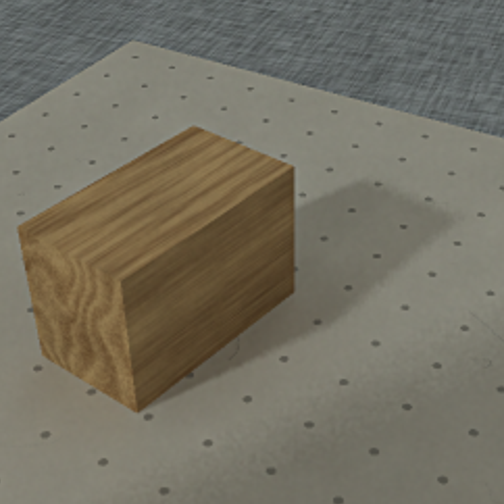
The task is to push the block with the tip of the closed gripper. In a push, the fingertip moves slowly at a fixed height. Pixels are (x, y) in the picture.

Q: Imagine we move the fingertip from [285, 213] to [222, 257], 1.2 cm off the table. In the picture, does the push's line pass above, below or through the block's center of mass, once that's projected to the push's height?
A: Through it

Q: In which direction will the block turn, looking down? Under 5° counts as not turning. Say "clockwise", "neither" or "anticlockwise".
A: neither
